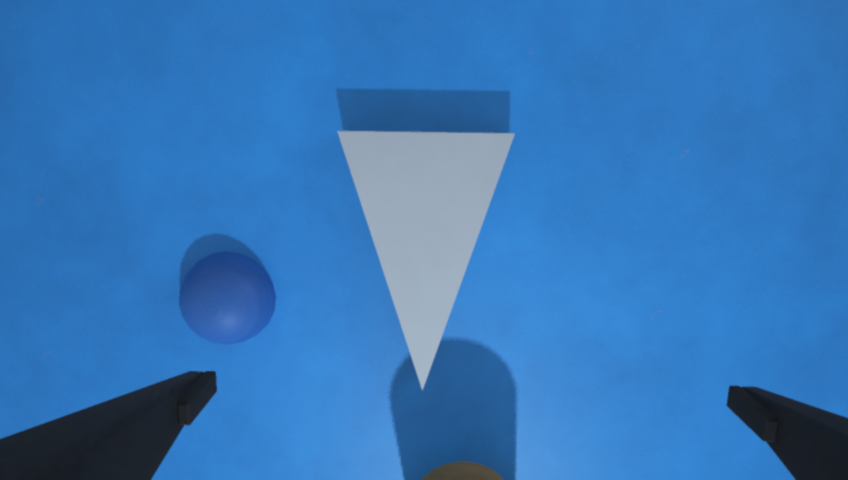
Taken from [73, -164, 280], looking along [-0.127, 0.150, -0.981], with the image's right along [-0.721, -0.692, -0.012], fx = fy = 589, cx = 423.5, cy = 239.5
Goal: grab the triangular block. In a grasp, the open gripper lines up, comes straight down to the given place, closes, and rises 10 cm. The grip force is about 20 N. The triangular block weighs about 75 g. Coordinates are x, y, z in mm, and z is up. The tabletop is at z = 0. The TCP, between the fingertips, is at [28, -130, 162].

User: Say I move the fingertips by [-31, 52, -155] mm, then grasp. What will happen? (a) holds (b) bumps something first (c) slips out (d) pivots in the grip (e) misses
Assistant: a

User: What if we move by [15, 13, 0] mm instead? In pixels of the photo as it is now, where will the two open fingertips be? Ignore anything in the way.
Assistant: [125, 378] and [633, 392]

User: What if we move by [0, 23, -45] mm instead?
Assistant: [223, 365] and [591, 376]

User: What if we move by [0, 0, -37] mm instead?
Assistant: [265, 323] and [660, 333]
